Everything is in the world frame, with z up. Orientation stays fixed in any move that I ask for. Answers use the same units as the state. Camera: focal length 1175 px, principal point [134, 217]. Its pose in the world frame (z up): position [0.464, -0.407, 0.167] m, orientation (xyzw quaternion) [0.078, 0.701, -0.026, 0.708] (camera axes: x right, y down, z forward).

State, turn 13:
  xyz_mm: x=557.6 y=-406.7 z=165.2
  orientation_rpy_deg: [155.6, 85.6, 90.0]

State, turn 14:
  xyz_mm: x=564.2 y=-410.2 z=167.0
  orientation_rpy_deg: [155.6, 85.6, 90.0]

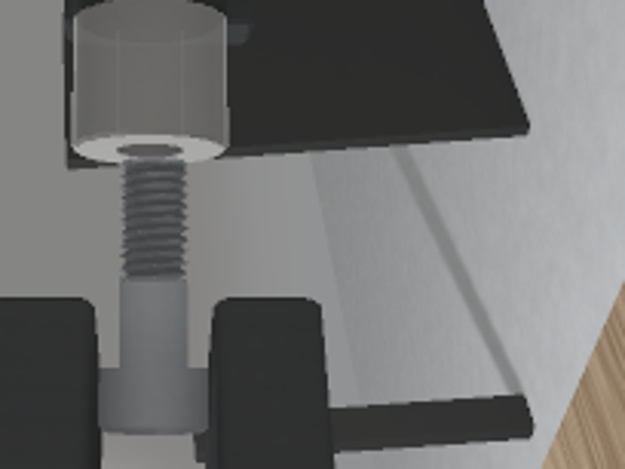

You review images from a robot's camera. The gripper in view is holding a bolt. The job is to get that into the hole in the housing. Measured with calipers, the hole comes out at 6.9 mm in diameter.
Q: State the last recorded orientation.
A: [155.6, 85.6, 90.0]

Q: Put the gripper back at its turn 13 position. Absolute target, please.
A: x=557.6 y=-406.7 z=165.2
